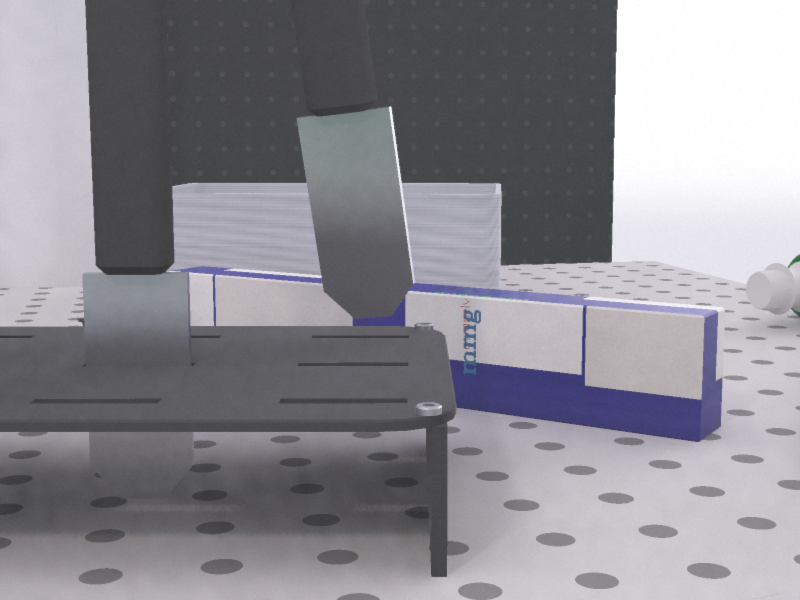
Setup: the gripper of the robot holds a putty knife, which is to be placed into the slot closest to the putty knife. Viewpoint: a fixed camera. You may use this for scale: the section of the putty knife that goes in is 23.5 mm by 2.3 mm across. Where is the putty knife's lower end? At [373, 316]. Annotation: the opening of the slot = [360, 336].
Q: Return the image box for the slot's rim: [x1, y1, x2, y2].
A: [310, 335, 408, 338]

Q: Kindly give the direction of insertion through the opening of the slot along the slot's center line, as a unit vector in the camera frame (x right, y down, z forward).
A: [0.00, 0.99, 0.14]

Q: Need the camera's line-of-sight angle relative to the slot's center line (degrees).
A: 80°

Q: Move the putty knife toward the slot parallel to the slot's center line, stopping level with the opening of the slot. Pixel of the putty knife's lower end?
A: [373, 337]

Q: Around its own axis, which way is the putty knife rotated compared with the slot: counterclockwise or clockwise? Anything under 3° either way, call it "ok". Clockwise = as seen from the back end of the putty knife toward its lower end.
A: clockwise

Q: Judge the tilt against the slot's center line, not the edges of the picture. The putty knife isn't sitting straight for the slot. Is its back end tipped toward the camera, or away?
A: Toward

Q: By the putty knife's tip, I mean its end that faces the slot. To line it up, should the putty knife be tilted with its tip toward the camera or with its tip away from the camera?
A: Tilt it 6° with its tip toward the camera.

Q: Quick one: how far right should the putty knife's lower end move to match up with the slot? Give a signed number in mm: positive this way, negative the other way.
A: -3

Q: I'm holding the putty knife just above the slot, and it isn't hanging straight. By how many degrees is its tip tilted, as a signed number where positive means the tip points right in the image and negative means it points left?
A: 8°
